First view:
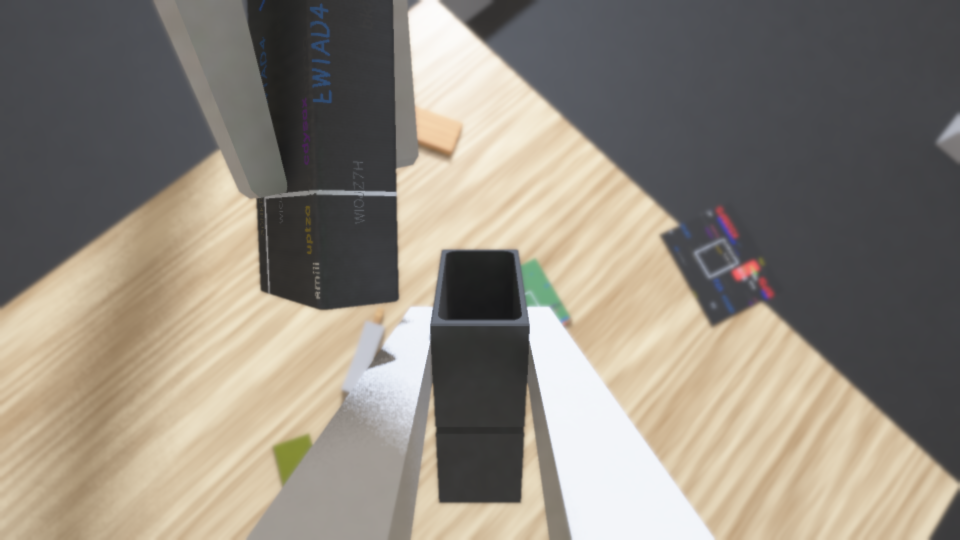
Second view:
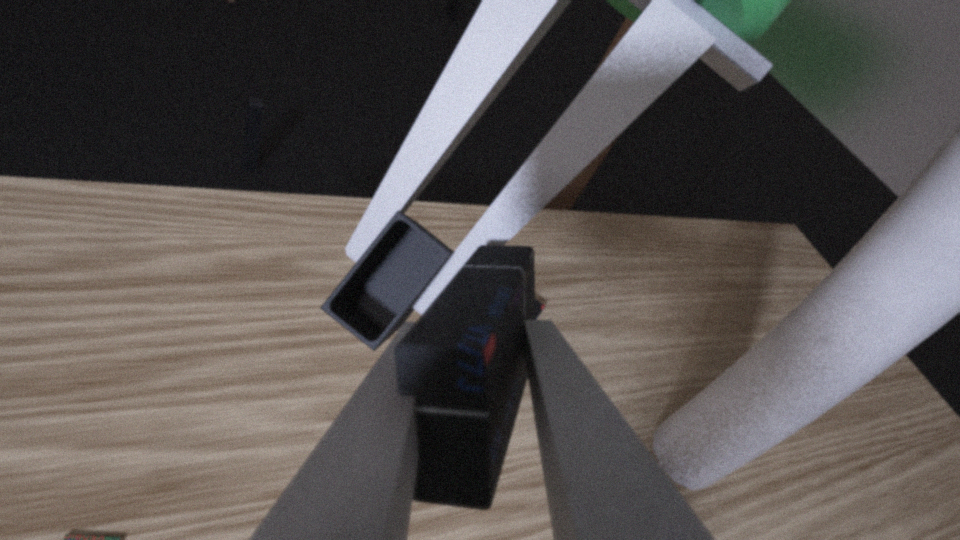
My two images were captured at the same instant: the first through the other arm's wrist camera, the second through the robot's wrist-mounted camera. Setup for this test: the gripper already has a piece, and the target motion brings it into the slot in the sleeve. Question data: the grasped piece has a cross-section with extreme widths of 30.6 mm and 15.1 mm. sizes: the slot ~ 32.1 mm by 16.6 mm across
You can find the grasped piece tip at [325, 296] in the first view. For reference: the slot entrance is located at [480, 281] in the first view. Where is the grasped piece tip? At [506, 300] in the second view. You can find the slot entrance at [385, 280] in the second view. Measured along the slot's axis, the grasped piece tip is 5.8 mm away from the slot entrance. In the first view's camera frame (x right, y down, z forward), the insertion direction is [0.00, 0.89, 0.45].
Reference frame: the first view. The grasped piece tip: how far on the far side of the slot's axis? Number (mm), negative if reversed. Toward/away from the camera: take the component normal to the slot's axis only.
-12
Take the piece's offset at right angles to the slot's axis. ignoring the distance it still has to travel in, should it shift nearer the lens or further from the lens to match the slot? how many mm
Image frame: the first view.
further from the lens, 12 mm
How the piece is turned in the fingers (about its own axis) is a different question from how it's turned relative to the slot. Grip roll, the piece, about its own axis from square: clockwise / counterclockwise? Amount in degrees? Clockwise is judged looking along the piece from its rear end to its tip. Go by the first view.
Counterclockwise, 2°
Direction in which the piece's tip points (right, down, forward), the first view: [0.01, 1.00, 0.10]
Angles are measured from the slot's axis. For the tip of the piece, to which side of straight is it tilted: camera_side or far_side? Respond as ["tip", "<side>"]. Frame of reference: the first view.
["tip", "camera_side"]
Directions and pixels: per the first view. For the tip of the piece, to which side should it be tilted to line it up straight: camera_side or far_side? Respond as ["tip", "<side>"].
["tip", "far_side"]
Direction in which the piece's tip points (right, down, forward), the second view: [0.22, -0.30, 0.93]
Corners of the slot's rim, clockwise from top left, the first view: [446, 250], [513, 250], [522, 320], [437, 320]
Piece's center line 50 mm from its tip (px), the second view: [459, 398]
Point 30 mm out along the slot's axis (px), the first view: [480, 145]
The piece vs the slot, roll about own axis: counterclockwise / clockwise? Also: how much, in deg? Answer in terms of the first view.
Counterclockwise, 39°
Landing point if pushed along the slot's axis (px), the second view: [505, 299]
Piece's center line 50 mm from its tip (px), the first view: [316, 19]
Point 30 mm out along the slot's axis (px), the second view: [363, 286]
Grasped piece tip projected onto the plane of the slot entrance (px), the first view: [329, 322]
